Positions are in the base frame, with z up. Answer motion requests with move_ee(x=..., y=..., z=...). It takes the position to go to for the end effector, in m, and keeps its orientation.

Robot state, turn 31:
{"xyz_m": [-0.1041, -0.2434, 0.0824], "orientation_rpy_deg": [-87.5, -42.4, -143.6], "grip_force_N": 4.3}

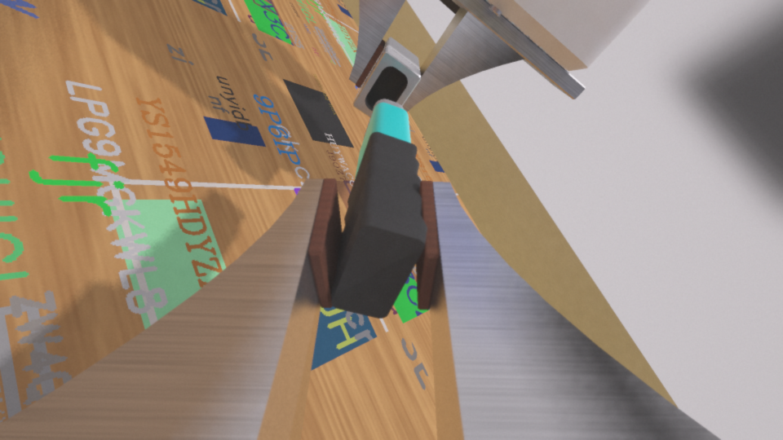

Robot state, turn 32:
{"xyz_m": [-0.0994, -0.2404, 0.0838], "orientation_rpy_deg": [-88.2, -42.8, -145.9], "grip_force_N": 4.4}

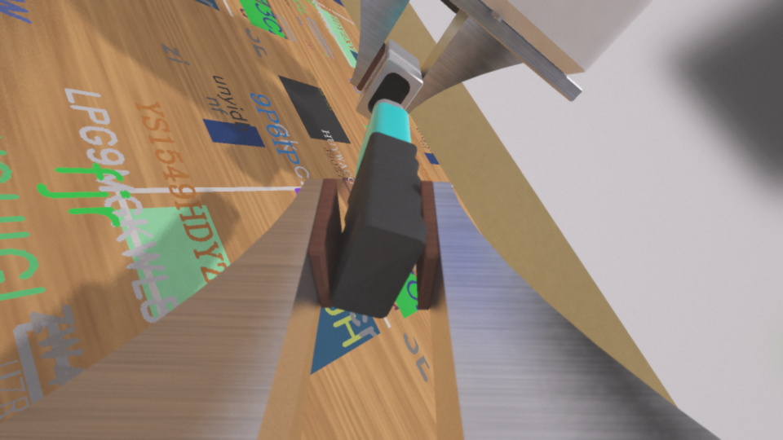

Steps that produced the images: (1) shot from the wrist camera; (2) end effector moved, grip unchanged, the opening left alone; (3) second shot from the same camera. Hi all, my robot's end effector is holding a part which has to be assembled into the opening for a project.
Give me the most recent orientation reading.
[-88.2, -42.8, -145.9]
